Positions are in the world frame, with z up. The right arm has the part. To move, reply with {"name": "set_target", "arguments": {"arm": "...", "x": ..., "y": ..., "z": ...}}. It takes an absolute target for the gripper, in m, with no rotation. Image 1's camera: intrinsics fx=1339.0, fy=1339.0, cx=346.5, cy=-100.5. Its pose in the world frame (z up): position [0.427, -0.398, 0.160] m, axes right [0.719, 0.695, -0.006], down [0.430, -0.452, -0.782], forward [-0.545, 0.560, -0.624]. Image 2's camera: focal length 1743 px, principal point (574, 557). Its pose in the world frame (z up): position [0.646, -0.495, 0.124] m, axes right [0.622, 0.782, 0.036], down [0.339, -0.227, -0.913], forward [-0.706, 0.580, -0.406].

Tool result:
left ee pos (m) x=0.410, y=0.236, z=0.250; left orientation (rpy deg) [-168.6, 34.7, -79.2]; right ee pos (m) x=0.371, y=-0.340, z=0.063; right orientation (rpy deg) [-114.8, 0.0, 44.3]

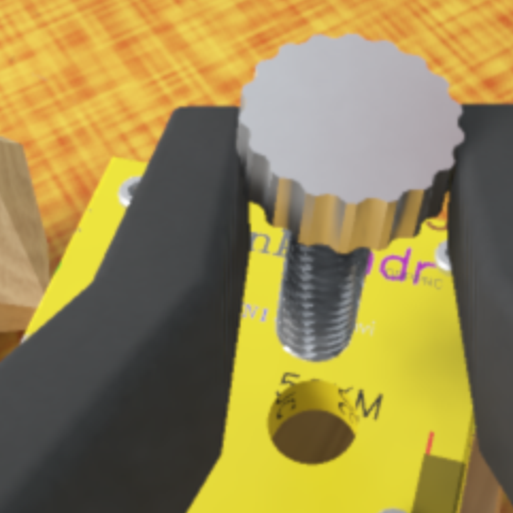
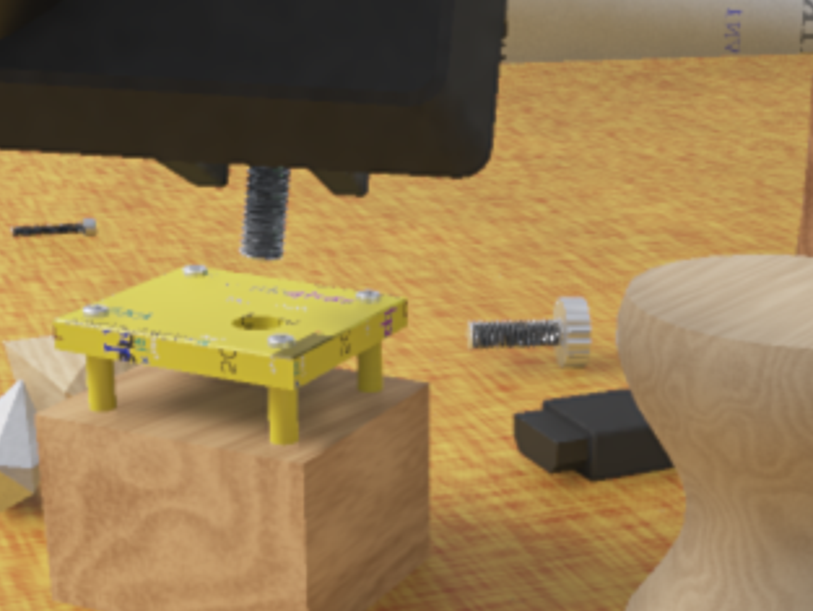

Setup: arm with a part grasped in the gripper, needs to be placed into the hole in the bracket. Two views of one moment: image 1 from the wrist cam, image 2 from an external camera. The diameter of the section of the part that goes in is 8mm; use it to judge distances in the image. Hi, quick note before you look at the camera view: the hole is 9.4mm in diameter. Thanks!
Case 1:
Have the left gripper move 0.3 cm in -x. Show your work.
Now at x=0.410, y=0.236, z=0.250
Move by x=-0.003, y=0.000, z=0.000
x: 0.410 - 0.003 = 0.407
y: 0.236 + 0.000 = 0.236
z: 0.250 + 0.000 = 0.250
Answer: {"name": "set_target", "arguments": {"arm": "left", "x": 0.407, "y": 0.236, "z": 0.250}}
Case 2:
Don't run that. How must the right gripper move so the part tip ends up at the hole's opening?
{"name": "set_target", "arguments": {"arm": "right", "x": 0.373, "y": -0.342, "z": 0.051}}
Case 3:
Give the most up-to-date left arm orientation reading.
[-168.6, 34.7, -79.2]
